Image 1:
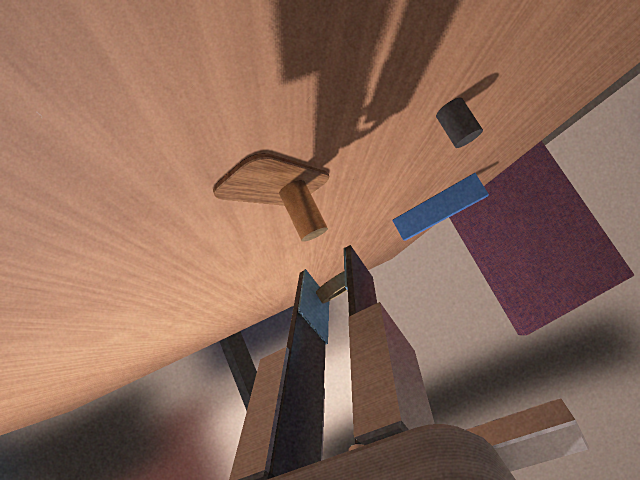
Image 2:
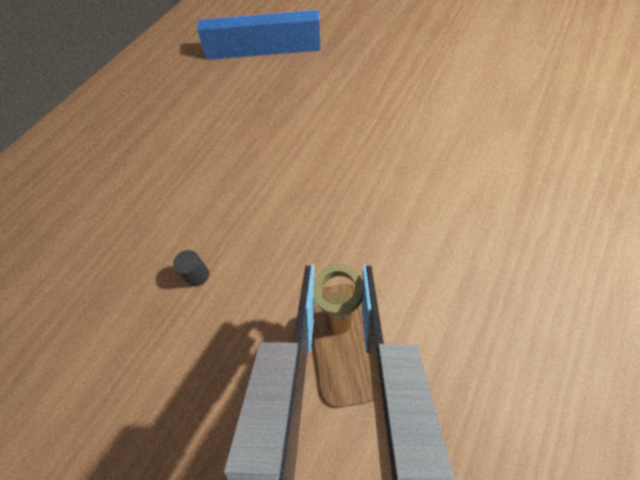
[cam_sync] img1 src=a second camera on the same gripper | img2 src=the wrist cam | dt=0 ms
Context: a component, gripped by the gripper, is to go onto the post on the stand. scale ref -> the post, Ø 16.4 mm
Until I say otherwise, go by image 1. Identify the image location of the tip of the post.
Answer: (314, 234)

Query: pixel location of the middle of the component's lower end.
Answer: (335, 280)

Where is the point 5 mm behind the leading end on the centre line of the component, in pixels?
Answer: (340, 288)

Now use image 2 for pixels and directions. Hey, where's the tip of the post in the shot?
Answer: (338, 305)

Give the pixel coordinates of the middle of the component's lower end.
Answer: (339, 292)

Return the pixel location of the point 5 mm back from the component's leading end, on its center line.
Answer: (337, 288)

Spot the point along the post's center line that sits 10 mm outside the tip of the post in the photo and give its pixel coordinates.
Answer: (338, 299)

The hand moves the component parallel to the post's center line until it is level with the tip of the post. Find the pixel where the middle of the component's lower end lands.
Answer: (338, 310)

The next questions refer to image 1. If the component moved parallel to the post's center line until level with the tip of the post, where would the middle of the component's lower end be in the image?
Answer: (312, 234)

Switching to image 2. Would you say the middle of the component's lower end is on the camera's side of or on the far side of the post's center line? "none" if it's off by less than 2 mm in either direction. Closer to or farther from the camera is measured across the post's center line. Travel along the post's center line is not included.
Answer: Camera's side

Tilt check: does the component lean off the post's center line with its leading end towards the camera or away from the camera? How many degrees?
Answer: Away, 1°

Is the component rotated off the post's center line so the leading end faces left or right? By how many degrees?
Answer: Right, 7°

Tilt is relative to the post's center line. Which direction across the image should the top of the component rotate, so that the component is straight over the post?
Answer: Right

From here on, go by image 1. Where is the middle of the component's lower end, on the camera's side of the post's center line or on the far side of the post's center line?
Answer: Camera's side

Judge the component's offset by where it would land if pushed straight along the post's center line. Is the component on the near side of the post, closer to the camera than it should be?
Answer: Yes
